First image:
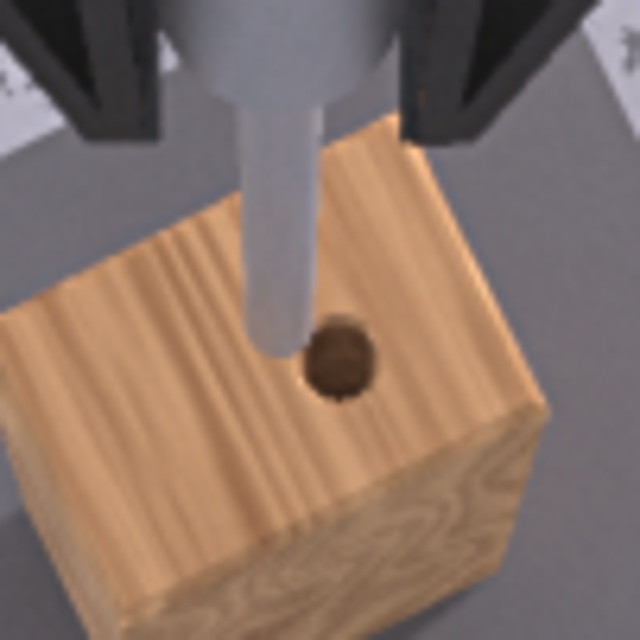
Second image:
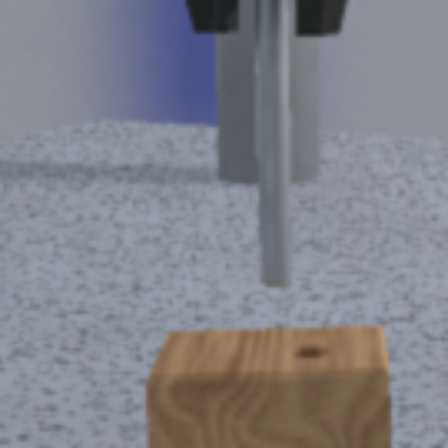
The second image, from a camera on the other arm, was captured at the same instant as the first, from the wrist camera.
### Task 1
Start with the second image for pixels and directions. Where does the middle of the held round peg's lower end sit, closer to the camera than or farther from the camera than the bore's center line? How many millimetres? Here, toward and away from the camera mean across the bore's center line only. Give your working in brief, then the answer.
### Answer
The second image: bottom at (276, 284), bore at (307, 351)
The first image: bottom at (278, 325), bore at (338, 359)
Let g be the gap along the axis, d the offset away from the second image's camera, and s the offset to the right in the second image
s ≈ -4.3 mm
In the second image it looks 9.6 mm out along the axis: 0.96 g + 0.29 d = 9.6
In the first image it looks 1.8 mm out along the axis: 0.34 g + 0.79 d + 0.51 s = 1.8
Solving: g = 9.7 mm, d = 0.9 mm
So: 0.9 mm farther
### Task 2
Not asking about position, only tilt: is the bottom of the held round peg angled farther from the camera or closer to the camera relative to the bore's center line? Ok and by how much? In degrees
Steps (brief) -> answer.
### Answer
If it were straight, the held round peg would be seen about 76° from end-on
It's seen about 76° from end-on
Its top leans 76 - 76 = 0°
So: 0 deg
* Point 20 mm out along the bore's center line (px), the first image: (346, 238)
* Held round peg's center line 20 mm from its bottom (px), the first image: (279, 191)
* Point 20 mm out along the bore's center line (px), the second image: (305, 214)
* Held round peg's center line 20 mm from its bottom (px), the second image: (273, 145)
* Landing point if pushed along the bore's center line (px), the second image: (277, 351)
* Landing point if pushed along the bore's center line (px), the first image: (278, 380)
